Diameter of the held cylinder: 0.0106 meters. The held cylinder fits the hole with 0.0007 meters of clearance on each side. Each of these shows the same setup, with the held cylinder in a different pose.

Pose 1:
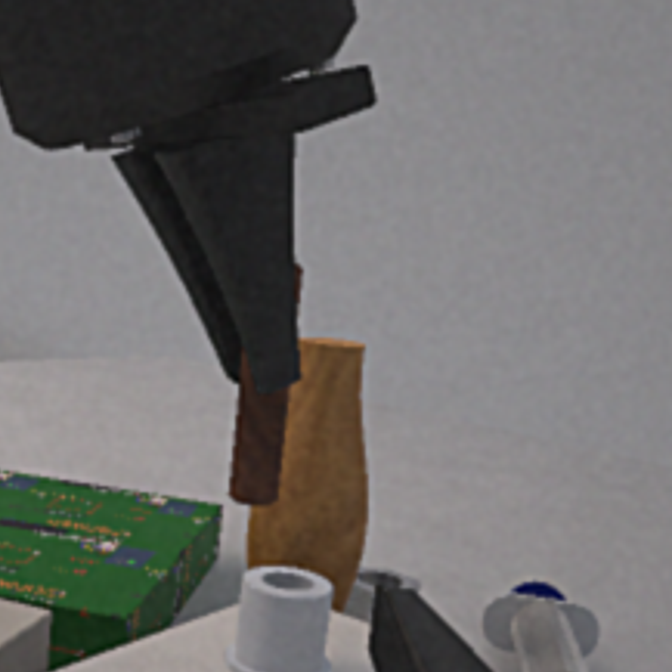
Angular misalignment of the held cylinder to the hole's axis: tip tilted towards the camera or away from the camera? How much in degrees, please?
2 degrees towards
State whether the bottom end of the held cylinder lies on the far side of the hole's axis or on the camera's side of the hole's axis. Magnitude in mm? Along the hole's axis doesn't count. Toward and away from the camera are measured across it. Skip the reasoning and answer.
7.6 mm to the camera's side
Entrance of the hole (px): (288, 581)
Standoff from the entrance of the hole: 19.3 mm

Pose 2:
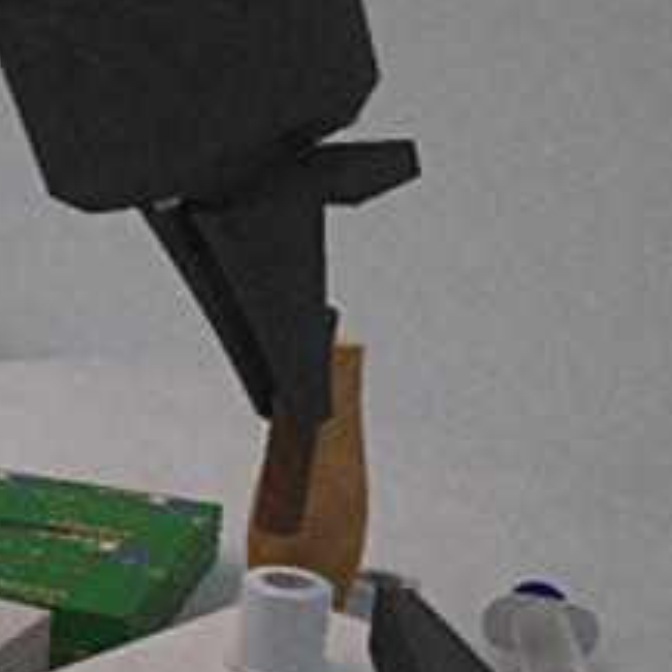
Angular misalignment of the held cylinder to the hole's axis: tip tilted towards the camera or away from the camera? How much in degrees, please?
0 degrees
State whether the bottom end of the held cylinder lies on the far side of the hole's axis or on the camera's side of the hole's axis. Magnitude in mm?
0.9 mm to the far side
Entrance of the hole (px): (288, 581)
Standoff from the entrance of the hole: 11.0 mm

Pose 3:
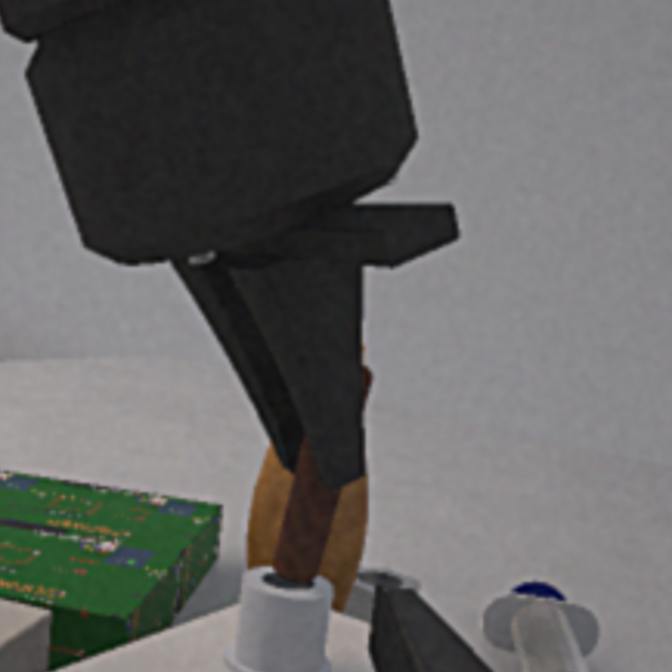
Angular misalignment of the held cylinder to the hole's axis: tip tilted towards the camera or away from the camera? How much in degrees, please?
11 degrees away
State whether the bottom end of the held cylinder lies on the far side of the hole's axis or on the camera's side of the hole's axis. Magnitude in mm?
2.9 mm to the far side
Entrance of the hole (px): (288, 581)
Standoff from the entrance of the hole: 1.1 mm

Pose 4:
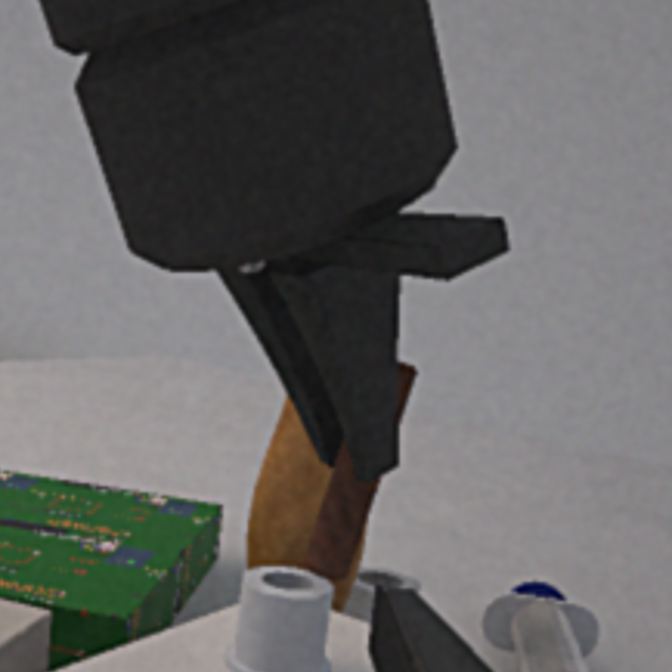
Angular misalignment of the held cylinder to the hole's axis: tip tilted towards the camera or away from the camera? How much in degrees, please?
4 degrees towards
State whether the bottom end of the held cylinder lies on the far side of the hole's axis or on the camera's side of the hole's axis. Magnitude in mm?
5.3 mm to the far side
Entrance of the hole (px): (288, 581)
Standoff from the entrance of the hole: 1.2 mm
